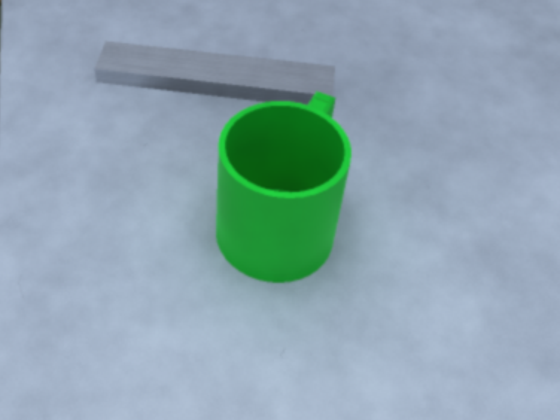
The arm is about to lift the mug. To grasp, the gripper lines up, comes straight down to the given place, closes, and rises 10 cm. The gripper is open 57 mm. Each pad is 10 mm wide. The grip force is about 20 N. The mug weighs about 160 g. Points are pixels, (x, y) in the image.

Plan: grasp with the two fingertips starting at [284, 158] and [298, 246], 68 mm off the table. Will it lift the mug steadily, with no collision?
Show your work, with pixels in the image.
Way in: clear.
The fingers overlap it by 7 mm from their tips.
Width at the pads: 3 mm
Once gripped, the pads press on it head-on.
Weight: about 160 g
Center of mass: [282, 191], 38 mm horizontally from the middle of where it's gripped
The pads can hold that.
Answer: Yes
